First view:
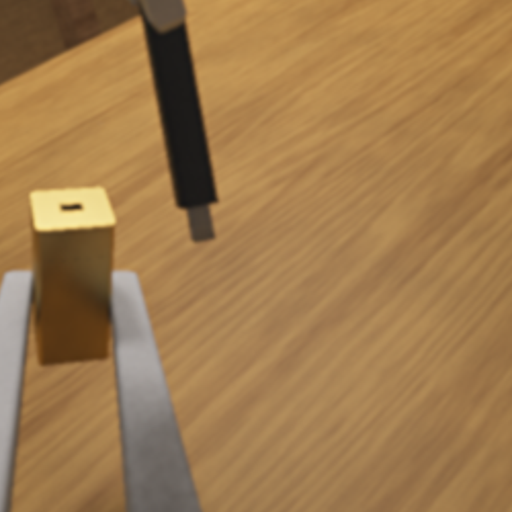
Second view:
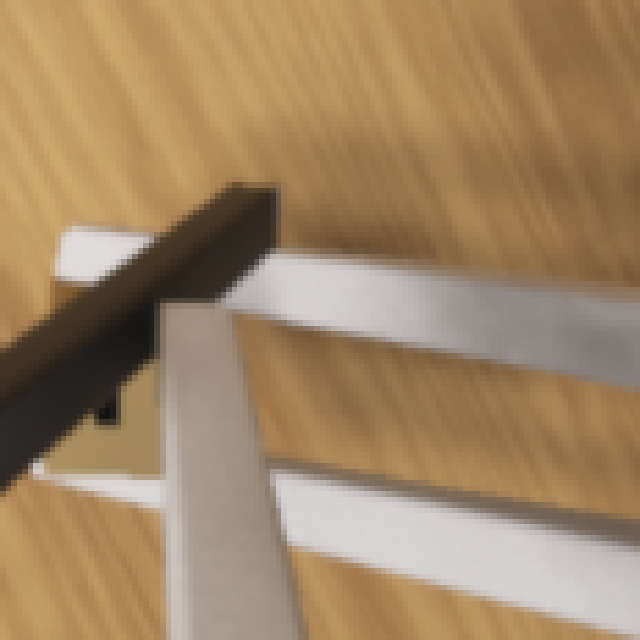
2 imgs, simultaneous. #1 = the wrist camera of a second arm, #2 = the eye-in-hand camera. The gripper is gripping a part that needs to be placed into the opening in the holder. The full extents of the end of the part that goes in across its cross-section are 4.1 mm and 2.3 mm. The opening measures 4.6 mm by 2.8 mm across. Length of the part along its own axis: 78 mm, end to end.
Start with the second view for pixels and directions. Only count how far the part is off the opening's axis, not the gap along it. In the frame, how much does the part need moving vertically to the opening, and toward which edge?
22 mm, toward the bottom edge
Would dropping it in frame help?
Yes
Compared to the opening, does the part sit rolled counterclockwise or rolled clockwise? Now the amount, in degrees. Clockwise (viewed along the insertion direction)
Hard to tell from this view: probably between 8° clockwise and 27° counterclockwise. I'd look again from closer, or from another side.
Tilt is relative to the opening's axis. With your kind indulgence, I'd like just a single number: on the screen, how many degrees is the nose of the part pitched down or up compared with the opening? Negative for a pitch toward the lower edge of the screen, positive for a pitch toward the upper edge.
+7°
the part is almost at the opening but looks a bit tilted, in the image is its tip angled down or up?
its tip is angled up.
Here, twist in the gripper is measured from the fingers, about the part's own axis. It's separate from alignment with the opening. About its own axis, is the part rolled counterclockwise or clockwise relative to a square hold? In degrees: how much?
Can't tell exactly from this view: probably between 21° clockwise and 14° counterclockwise. I'd look again from closer, or from another side.
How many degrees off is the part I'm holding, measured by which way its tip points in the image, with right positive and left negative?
24°
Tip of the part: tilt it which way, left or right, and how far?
24° to the left
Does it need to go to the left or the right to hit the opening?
left
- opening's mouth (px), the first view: (71, 207)
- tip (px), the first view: (203, 240)
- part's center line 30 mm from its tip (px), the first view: (174, 83)
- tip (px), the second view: (271, 202)
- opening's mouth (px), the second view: (107, 403)
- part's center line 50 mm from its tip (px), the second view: (90, 347)
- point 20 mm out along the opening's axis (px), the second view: (110, 452)
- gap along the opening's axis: 2 mm
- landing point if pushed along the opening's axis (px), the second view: (269, 200)
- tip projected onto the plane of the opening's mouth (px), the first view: (202, 249)
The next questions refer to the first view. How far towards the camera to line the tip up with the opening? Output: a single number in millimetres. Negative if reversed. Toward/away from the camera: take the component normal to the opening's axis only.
-11
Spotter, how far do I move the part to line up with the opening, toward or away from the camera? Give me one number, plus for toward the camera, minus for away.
-11 mm
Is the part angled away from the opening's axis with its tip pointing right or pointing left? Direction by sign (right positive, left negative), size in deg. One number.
14
